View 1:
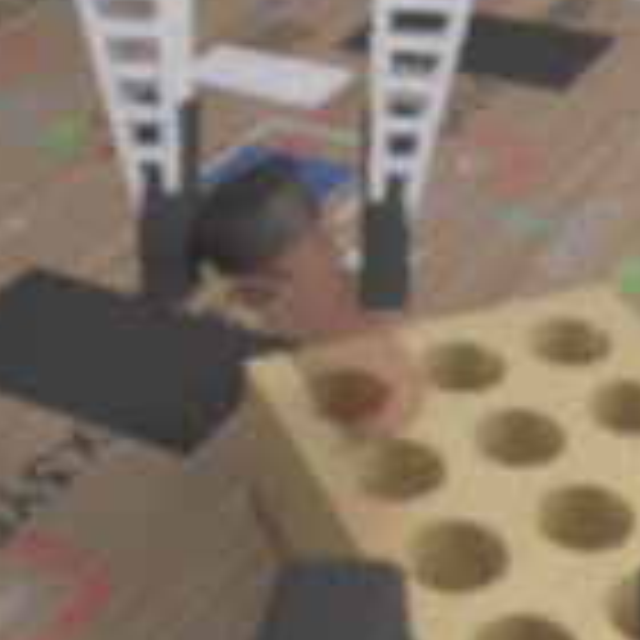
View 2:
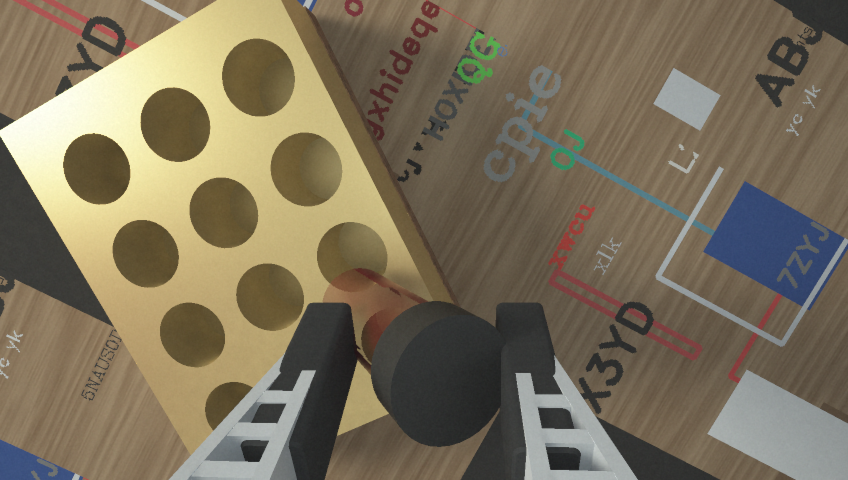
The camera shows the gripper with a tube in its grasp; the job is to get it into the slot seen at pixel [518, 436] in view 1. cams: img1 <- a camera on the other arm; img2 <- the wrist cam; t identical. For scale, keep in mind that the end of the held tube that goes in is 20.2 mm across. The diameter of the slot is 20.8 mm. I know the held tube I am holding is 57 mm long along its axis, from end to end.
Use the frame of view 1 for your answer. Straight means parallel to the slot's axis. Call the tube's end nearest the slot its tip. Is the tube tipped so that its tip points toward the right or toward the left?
Its tip points toward the right.
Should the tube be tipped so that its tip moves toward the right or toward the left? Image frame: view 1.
Its tip should move toward the left.
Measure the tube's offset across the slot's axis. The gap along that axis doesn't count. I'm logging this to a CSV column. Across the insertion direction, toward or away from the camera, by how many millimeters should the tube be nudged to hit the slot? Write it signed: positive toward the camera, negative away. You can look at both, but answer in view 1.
-1
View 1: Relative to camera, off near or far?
Near
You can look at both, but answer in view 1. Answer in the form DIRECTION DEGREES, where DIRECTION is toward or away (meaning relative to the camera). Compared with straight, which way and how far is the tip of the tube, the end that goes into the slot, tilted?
away 2
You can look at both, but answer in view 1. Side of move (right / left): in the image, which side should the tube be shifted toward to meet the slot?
Right
